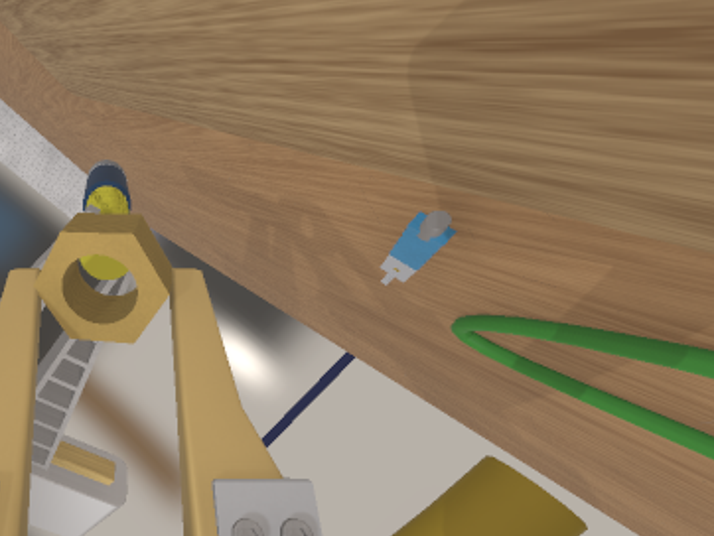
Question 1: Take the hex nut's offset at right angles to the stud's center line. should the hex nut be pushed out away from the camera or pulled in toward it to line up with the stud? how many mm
pushed out away from the camera, 2.4 mm

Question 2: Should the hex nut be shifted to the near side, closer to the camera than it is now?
No

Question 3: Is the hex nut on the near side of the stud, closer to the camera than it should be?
Yes

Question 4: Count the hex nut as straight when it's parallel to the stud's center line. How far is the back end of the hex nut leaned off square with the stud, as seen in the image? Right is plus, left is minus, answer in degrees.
-11°

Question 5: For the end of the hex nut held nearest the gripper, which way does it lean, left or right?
left

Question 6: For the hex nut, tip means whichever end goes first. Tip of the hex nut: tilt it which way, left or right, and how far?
11° to the left

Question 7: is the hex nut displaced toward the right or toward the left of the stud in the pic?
toward the right

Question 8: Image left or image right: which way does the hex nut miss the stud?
Image right

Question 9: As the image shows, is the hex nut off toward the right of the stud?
Yes
